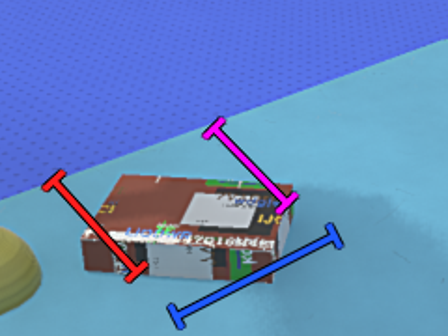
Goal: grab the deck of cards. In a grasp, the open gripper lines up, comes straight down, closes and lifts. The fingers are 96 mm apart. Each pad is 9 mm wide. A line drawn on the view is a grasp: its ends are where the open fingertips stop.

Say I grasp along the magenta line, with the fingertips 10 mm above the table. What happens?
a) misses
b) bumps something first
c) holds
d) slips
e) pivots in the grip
b
